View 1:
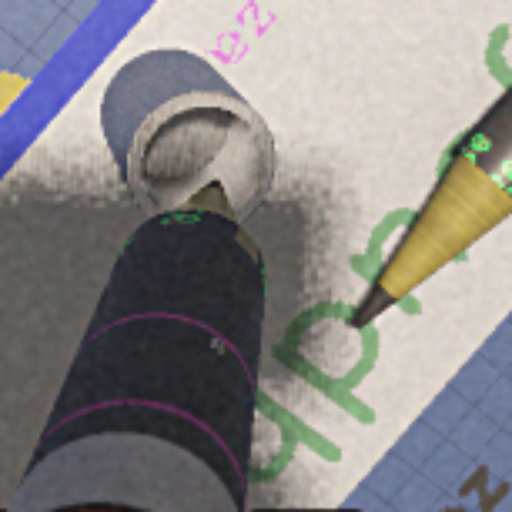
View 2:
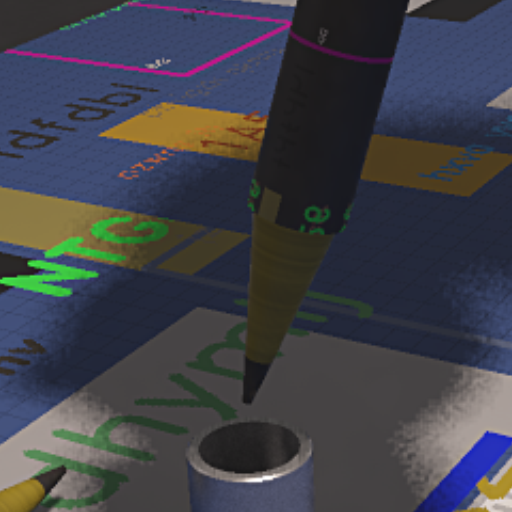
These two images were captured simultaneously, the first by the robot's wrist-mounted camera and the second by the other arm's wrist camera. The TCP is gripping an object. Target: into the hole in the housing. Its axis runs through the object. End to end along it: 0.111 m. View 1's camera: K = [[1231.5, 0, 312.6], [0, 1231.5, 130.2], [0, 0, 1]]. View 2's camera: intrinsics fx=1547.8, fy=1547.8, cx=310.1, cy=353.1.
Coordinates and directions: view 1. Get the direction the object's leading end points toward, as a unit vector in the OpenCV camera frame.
[0.00, -0.26, 0.97]

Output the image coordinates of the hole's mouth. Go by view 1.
(203, 165)

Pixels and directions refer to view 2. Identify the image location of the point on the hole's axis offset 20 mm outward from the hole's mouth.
(243, 351)

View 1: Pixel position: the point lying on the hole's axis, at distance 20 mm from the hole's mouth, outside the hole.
(231, 208)

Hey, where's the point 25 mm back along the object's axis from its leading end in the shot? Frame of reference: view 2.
(279, 278)

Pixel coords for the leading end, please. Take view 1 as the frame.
(215, 184)

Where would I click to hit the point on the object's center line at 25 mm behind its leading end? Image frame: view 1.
(200, 243)

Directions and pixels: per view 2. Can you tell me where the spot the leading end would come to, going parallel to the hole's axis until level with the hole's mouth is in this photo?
(249, 446)

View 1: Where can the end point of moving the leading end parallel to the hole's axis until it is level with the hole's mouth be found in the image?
(202, 165)

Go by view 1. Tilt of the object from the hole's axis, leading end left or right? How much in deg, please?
16.4° right

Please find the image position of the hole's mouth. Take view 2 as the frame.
(249, 446)

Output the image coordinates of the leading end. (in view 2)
(247, 402)
